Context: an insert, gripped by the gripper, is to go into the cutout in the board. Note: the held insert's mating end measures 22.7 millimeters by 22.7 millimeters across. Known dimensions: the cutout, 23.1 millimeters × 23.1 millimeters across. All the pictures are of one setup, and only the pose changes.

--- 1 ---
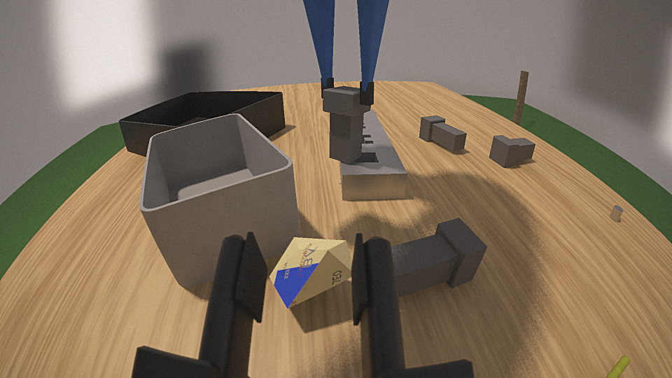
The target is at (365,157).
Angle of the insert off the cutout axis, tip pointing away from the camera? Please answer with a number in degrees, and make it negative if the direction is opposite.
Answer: -2.3
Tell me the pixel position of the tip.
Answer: (345,157)
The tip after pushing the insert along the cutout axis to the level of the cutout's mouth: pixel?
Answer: (345,157)
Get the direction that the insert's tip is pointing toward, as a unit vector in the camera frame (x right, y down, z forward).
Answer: [-0.01, 0.88, 0.48]

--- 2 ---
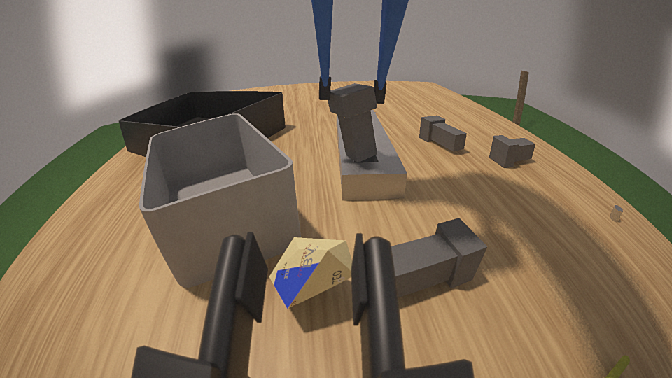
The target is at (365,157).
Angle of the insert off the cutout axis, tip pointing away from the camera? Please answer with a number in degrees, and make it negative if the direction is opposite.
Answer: 1.9
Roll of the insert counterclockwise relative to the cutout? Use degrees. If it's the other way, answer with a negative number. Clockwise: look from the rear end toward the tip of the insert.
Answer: 26.0
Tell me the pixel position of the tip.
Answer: (361,154)
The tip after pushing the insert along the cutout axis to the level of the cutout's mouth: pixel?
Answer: (361,157)
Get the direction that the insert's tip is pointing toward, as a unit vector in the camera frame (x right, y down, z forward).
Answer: [0.21, 0.83, 0.51]

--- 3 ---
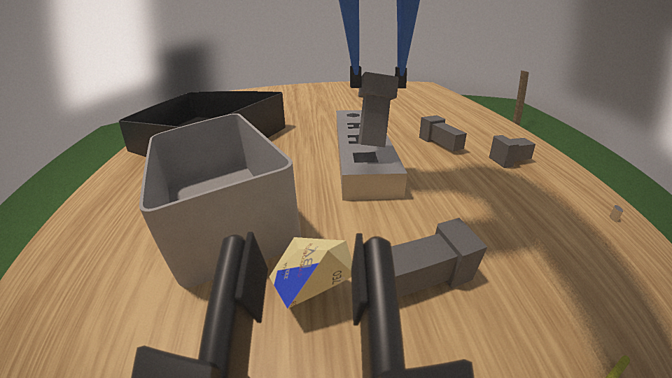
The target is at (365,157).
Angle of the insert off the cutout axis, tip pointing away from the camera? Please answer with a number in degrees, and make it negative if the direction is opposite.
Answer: -19.7
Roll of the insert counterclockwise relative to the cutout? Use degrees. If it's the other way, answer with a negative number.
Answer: 0.0
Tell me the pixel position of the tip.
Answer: (371,145)
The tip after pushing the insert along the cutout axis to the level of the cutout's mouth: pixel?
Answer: (370,158)
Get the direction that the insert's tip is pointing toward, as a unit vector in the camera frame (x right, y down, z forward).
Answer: [-0.10, 0.97, 0.20]

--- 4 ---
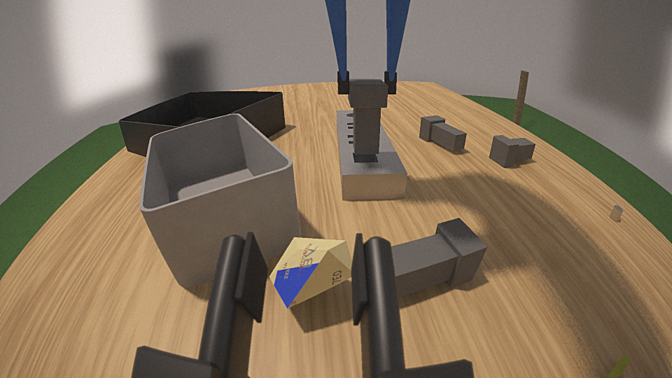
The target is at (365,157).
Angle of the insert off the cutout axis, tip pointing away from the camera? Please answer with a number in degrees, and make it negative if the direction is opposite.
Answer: 0.0
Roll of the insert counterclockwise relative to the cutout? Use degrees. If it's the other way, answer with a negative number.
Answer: 0.0
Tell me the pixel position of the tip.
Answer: (365,149)
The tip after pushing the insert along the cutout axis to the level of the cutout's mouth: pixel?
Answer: (365,157)
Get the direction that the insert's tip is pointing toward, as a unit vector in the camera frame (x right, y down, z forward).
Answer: [0.03, 0.86, 0.51]

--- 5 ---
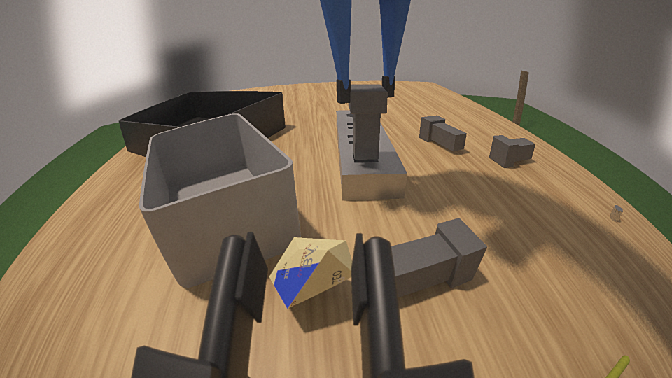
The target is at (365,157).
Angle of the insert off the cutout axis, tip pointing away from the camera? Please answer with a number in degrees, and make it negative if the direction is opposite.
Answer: 0.0
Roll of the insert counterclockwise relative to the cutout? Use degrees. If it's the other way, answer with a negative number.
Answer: 0.0
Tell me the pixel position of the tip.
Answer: (365,154)
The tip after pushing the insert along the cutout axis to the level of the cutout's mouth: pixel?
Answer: (365,157)
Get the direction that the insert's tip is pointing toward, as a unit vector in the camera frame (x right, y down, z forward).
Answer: [0.03, 0.86, 0.51]

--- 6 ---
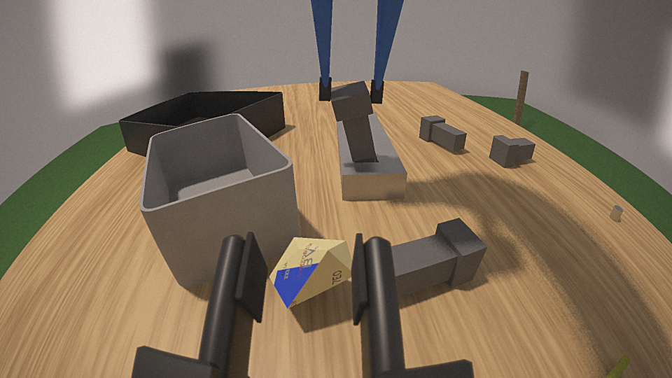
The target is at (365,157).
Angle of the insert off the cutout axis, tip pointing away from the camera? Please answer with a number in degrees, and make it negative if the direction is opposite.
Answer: 9.8
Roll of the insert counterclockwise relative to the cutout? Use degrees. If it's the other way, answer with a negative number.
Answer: -0.5
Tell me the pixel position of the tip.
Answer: (362,152)
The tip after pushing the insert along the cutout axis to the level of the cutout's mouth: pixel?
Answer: (362,157)
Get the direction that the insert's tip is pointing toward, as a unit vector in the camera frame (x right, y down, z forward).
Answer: [0.24, 0.75, 0.61]

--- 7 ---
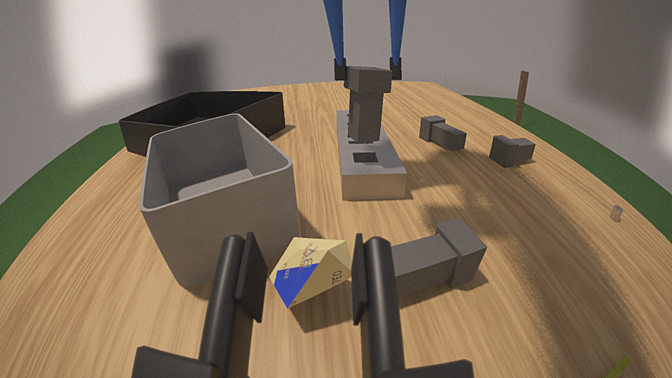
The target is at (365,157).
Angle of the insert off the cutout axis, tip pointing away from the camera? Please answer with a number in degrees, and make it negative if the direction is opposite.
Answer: -3.8
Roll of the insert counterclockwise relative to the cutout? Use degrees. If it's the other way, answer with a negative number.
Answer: 19.3
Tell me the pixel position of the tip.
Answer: (363,138)
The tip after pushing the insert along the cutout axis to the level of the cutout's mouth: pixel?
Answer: (362,157)
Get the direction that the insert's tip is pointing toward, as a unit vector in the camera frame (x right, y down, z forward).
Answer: [-0.03, 0.89, 0.46]
